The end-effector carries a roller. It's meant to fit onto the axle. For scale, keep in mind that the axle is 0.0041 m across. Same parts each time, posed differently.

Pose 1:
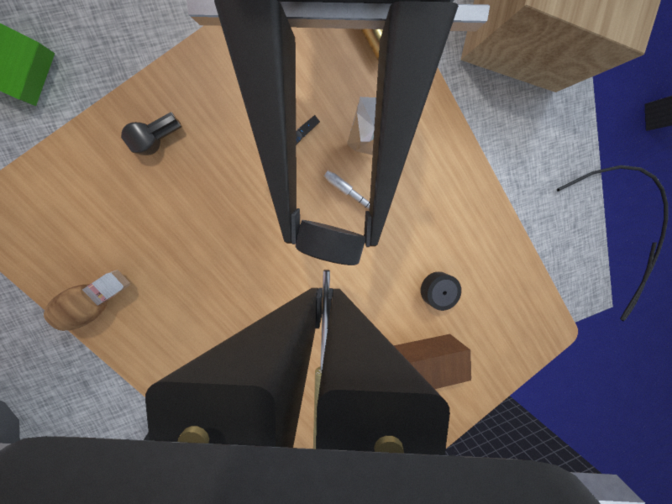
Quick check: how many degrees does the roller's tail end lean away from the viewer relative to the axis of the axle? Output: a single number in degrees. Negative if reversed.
0.2
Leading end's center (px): [327, 255]
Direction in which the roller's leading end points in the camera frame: [-0.26, 0.96, 0.14]

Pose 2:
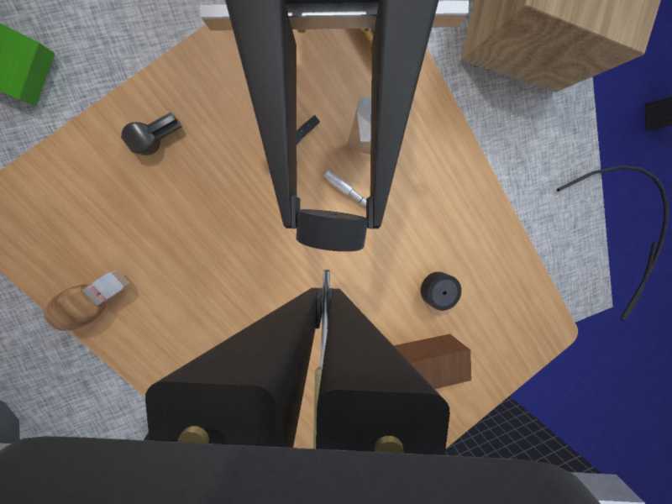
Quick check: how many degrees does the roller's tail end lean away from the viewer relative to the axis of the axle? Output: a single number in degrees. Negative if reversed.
-4.2
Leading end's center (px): [330, 243]
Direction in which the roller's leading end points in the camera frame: [-0.12, 0.97, 0.23]

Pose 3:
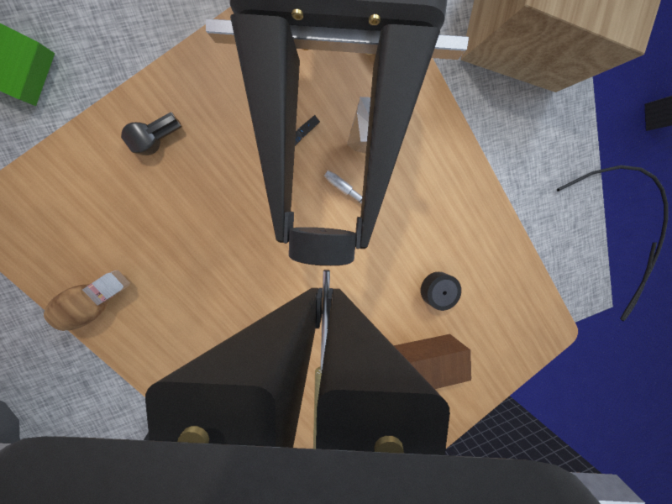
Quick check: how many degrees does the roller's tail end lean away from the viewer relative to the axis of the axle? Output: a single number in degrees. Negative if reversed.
-1.4
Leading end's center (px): [321, 258]
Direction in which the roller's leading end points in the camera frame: [-0.07, 0.98, 0.18]

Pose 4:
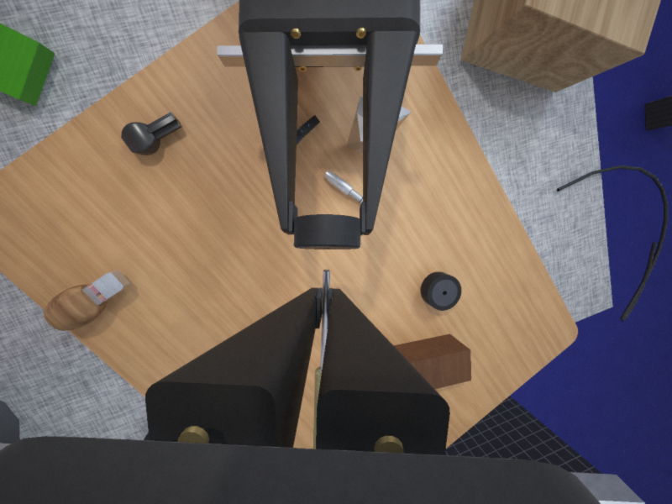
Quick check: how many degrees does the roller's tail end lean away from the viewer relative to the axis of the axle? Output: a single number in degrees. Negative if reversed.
11.3
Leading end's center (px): [327, 248]
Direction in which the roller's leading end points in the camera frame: [-0.01, 1.00, -0.04]

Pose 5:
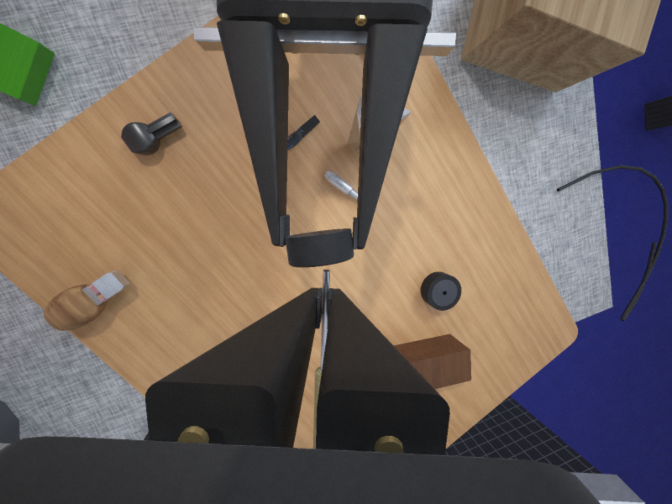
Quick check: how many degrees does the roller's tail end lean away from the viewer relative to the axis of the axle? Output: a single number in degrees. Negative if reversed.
1.5
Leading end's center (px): [321, 260]
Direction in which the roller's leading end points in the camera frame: [0.12, 0.98, 0.14]

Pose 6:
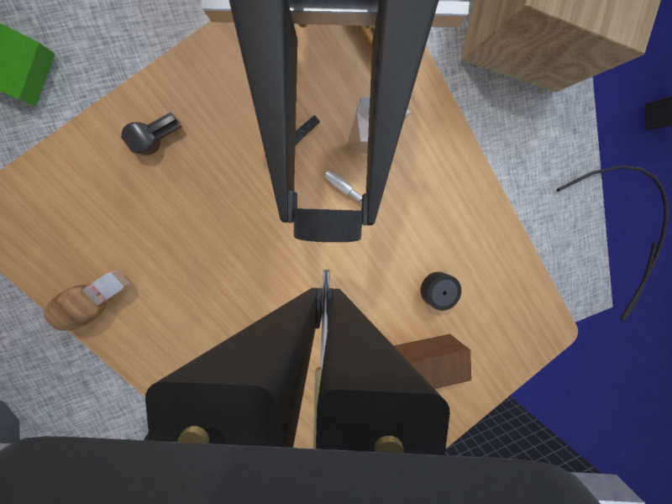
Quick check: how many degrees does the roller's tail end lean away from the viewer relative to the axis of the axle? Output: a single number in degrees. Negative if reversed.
0.0
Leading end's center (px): [327, 238]
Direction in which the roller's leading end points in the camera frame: [-0.03, 0.99, 0.16]

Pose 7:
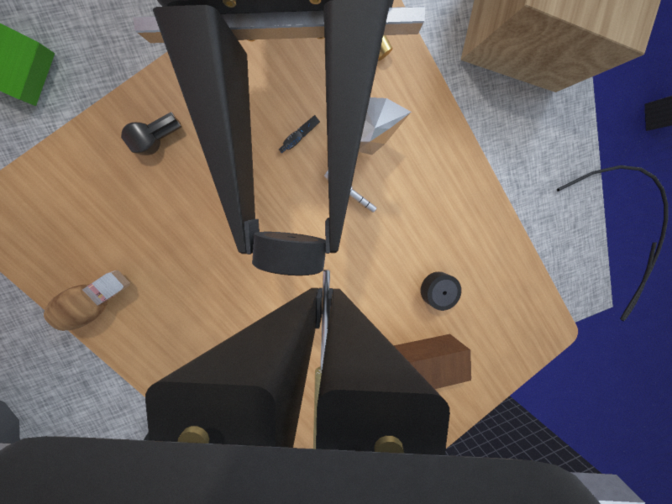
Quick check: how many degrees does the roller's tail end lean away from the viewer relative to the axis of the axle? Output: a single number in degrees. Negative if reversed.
-0.7
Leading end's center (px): [288, 266]
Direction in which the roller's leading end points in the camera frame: [-0.13, 0.98, 0.16]
